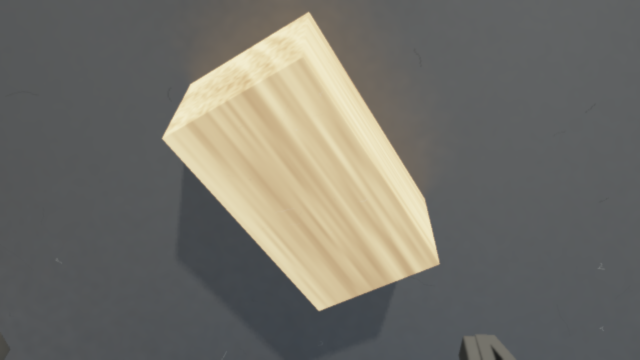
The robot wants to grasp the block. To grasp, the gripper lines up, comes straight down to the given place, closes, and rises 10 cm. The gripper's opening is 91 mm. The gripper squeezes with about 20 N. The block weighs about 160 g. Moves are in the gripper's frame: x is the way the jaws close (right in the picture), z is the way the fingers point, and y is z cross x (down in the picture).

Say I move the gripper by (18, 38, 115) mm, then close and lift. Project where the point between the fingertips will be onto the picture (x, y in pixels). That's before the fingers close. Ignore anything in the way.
(327, 170)

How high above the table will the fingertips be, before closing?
18 mm

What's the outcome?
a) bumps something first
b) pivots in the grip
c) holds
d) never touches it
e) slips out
c

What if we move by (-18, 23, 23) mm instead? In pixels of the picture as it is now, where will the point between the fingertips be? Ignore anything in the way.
(184, 321)

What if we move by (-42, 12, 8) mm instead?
(59, 343)
